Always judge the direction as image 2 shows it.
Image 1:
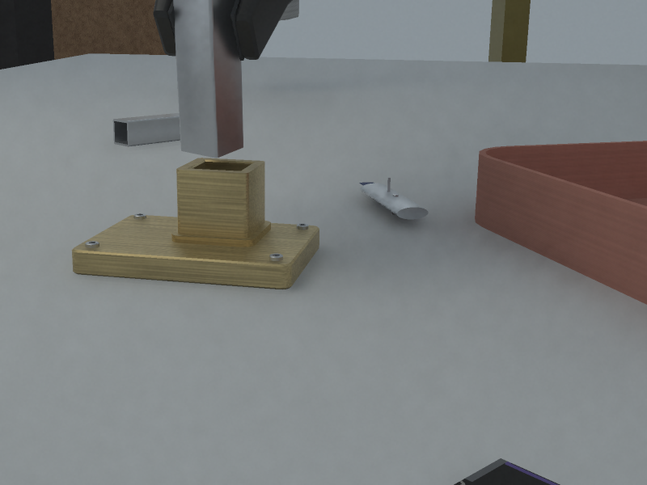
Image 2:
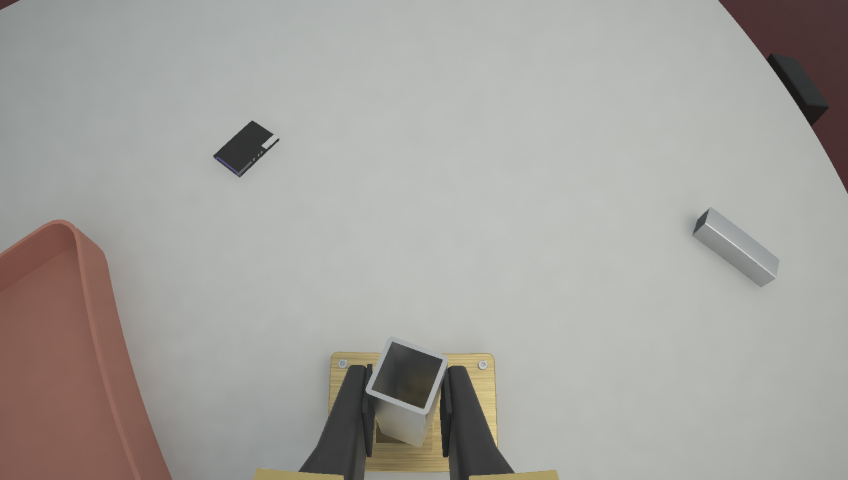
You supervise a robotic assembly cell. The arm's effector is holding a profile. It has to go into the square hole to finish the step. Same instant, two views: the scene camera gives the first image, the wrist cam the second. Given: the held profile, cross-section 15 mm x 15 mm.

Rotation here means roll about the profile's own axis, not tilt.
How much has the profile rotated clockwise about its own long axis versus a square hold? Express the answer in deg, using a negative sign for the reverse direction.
+21
